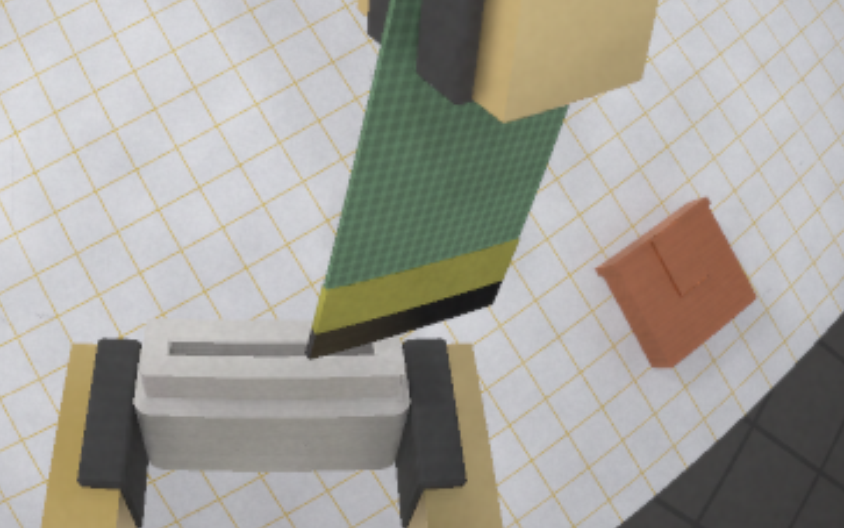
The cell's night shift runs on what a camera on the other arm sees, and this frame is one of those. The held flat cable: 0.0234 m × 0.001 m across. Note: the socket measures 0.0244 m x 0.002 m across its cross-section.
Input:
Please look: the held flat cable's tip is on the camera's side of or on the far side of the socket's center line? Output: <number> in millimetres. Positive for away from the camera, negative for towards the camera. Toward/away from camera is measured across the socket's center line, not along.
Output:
-4.0
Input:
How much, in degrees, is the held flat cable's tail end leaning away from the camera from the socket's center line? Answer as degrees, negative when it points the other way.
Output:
6.6
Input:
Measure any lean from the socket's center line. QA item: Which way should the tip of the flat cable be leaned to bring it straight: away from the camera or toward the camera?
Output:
The tip should be leaned 6.6° away from the camera.
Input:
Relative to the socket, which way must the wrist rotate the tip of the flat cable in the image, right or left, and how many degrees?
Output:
Right, 7.1 degrees
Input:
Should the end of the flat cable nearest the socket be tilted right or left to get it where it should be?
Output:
right
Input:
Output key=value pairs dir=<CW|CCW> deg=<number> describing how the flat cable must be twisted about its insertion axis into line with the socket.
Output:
dir=CW deg=23.6
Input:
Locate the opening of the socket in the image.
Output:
(271,348)
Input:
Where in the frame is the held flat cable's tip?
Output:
(405,329)
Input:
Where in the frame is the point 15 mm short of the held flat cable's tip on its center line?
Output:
(441,223)
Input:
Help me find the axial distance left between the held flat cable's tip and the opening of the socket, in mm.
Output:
11.3
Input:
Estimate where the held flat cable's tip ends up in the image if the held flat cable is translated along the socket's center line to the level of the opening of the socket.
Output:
(393,385)
